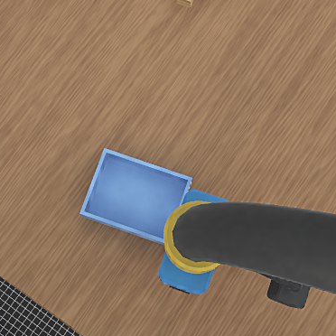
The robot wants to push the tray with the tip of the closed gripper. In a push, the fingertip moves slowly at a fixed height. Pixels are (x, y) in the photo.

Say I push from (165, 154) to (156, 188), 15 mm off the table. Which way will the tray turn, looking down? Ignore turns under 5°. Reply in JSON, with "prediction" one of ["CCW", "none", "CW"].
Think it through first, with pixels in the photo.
In the photo, it goes mostly down.
The center of mass is at (137, 198).
The push's line passes right of the center of mass.
Pushing down, right of the center of mass, turns it clockwise.
Answer: {"prediction": "CW"}
